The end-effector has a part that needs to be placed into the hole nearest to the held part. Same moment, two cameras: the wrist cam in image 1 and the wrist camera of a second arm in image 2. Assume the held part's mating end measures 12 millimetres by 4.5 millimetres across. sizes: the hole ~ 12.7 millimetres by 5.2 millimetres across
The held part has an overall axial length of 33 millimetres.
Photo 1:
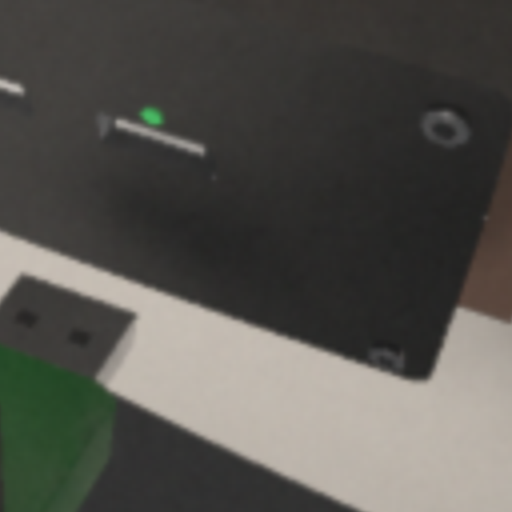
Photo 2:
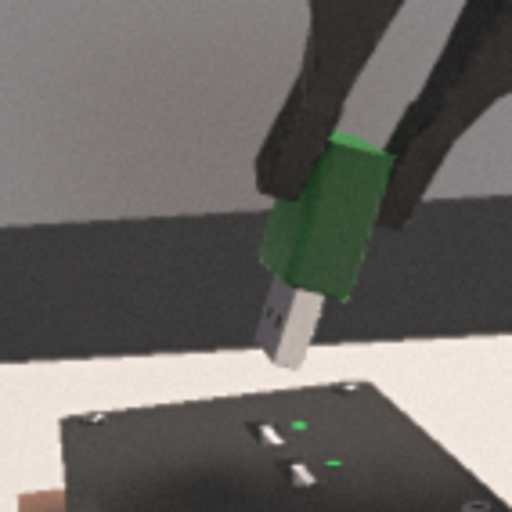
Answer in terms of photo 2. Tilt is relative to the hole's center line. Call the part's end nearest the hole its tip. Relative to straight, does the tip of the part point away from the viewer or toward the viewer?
toward
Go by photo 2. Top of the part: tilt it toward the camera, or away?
Toward
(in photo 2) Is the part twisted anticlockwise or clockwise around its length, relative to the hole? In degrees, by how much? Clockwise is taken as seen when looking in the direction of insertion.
0°
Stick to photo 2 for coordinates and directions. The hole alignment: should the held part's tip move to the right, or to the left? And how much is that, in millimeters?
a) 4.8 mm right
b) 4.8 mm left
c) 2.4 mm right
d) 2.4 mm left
c
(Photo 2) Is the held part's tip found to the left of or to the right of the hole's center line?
left
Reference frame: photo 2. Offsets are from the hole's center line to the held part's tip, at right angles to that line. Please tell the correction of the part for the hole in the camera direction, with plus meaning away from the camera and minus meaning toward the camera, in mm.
+0.6 mm
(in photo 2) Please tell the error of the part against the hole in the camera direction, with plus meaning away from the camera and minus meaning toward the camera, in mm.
-0.6 mm
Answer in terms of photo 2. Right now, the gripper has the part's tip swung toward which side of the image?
Left
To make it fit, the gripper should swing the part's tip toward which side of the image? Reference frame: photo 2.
Right
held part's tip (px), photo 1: [78, 307]
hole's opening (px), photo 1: [156, 146]
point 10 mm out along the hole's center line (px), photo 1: [113, 226]
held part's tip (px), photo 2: [276, 356]
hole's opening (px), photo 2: [299, 470]
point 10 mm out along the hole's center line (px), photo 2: [295, 407]
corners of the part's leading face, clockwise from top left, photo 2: [253, 341], [280, 348], [301, 371], [272, 364]
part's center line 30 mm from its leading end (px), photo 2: [339, 161]
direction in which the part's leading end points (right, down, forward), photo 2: [-0.28, 0.93, 0.23]
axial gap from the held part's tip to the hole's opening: 18.2 mm
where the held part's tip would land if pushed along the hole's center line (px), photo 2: [283, 473]
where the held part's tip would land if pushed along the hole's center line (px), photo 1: [158, 160]
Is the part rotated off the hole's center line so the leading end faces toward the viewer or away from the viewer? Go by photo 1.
away
